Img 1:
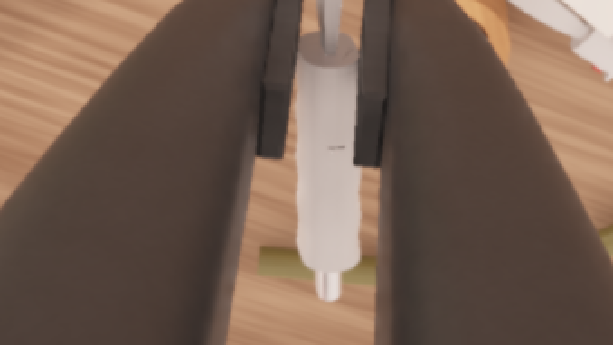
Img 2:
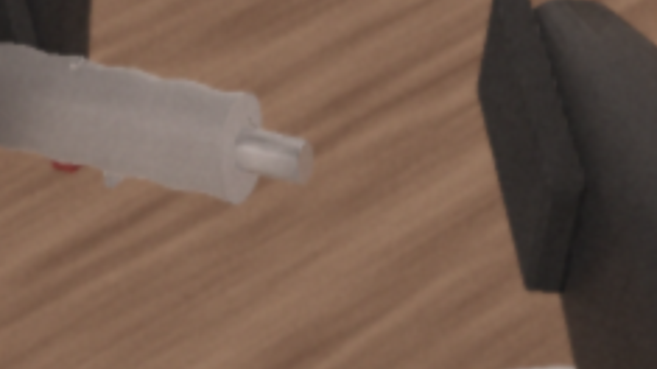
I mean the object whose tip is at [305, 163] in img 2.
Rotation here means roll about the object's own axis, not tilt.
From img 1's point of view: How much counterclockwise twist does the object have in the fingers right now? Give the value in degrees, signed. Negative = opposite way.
14
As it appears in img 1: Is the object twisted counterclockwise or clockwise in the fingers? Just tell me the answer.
Counterclockwise
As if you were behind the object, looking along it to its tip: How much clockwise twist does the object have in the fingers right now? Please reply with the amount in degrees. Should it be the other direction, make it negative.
-14
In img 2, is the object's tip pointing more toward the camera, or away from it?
Toward
